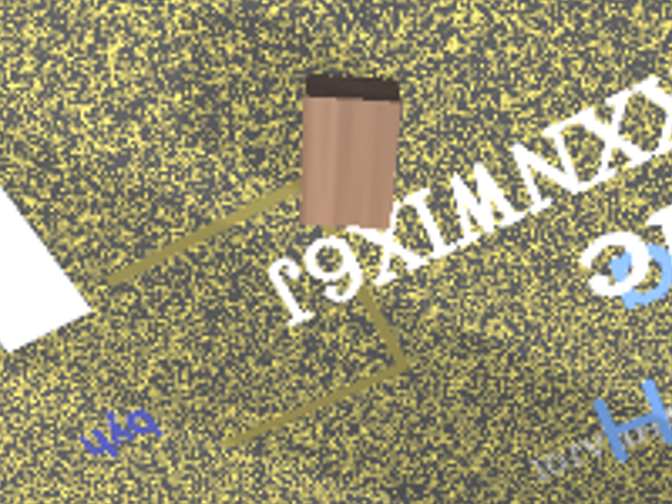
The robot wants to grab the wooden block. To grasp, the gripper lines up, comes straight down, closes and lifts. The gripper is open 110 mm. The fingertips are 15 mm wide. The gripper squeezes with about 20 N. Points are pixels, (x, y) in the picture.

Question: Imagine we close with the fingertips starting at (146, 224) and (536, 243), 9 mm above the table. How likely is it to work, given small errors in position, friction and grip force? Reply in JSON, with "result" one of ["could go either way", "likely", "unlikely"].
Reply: {"result": "could go either way"}
